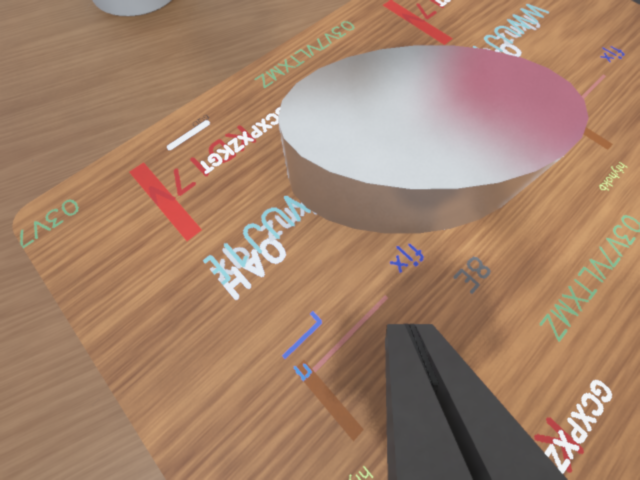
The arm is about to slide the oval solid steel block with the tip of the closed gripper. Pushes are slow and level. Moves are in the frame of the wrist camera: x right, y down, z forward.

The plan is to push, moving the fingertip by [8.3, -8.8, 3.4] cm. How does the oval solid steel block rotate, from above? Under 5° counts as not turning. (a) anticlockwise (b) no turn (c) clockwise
a

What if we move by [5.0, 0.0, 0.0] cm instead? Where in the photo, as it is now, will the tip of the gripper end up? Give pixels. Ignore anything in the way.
[532, 329]

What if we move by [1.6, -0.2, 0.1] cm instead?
[447, 322]

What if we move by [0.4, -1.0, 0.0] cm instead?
[416, 304]

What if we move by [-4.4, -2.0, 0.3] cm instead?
[298, 279]

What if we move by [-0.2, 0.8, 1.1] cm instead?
[396, 340]

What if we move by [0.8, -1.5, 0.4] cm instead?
[424, 290]
